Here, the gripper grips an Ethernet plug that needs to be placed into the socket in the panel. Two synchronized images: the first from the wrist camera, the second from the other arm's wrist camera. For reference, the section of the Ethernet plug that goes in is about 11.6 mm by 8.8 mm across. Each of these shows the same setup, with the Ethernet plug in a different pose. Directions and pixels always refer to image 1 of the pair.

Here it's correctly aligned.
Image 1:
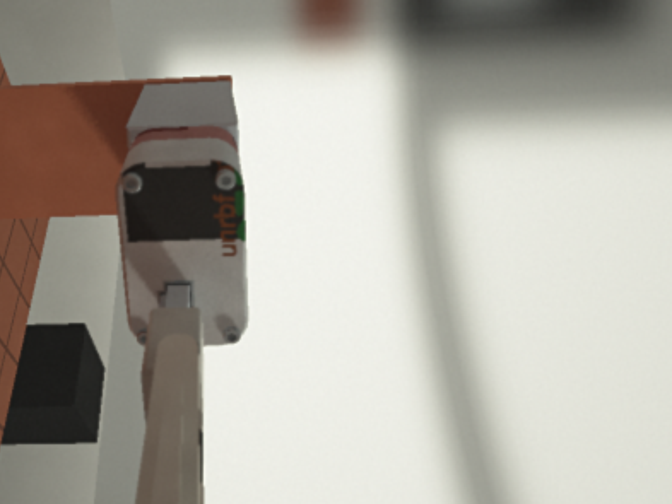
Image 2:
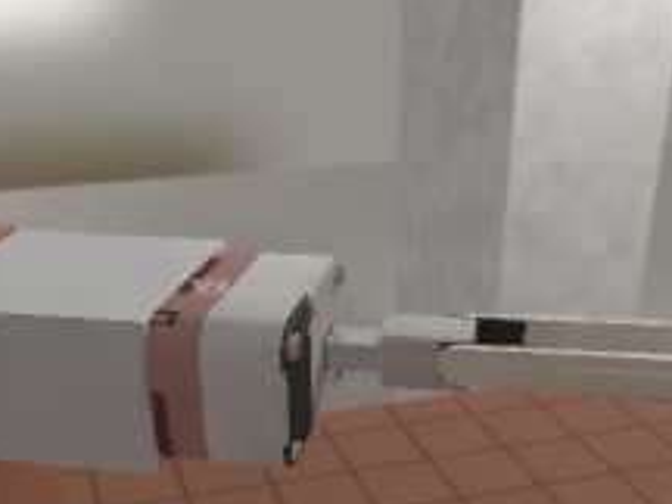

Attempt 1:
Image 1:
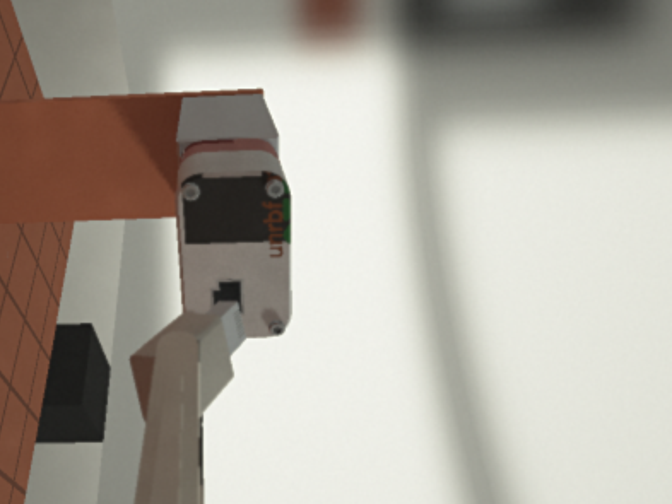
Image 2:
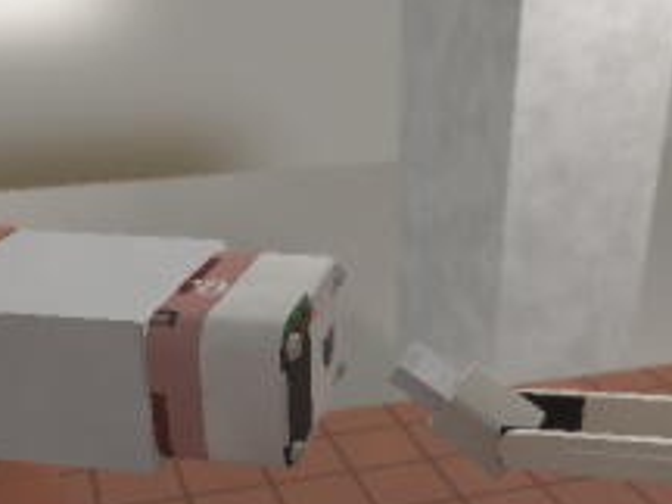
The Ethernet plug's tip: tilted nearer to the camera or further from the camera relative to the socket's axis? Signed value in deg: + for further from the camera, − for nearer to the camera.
9
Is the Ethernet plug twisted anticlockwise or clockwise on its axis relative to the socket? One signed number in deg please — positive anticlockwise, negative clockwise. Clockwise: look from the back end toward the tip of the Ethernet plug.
14

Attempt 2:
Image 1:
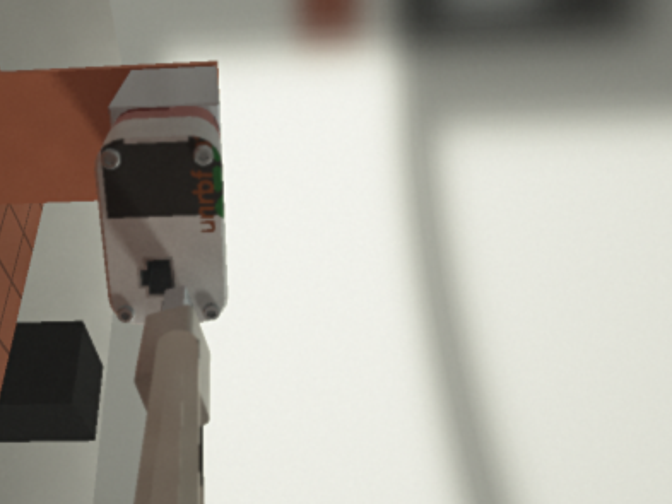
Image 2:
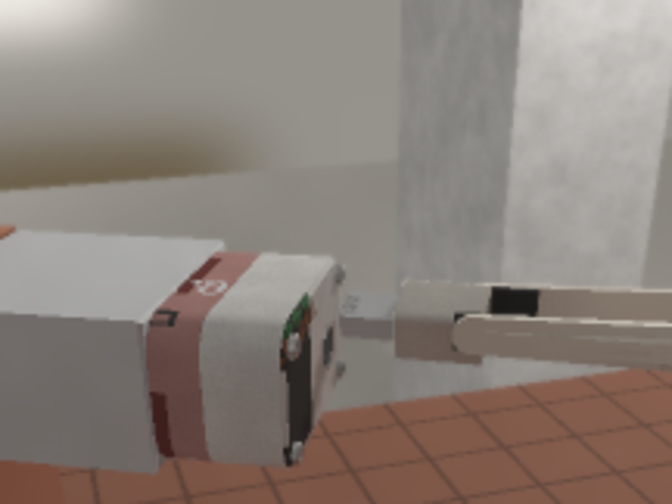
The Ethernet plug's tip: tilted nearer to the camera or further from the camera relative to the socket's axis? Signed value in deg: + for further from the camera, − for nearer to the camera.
1
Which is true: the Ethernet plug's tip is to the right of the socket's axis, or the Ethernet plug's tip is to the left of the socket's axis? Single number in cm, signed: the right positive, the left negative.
0.8
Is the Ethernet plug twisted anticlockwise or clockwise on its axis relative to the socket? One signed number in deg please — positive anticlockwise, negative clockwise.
15

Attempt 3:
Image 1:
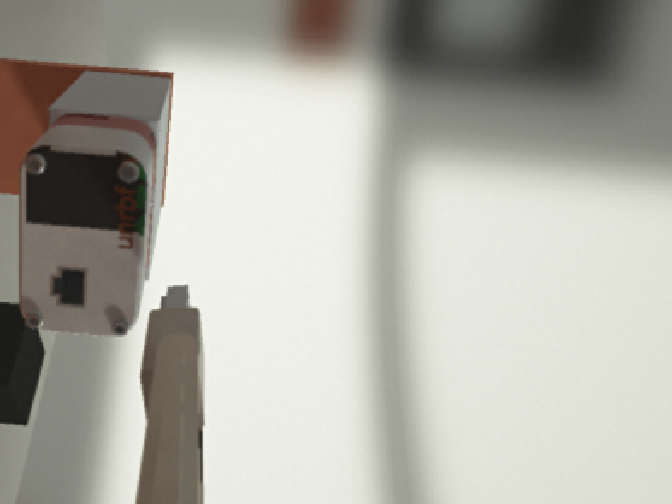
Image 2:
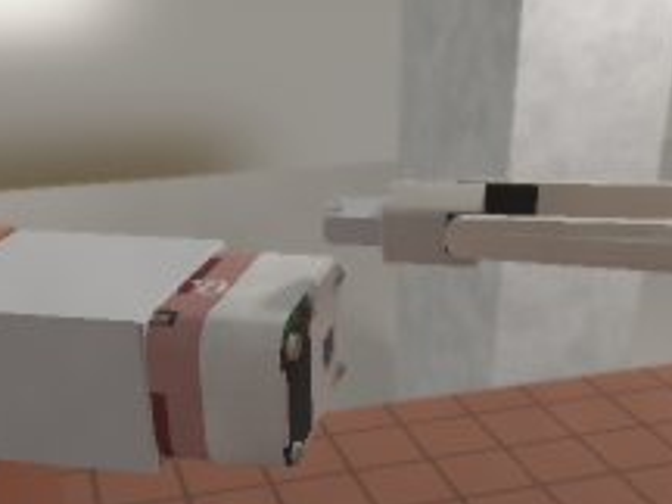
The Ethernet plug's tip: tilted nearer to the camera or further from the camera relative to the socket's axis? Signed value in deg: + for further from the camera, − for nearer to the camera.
0
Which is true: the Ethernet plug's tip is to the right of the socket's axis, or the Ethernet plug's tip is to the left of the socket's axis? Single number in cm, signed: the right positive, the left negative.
3.3
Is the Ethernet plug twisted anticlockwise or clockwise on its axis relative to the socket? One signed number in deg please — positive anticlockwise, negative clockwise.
10
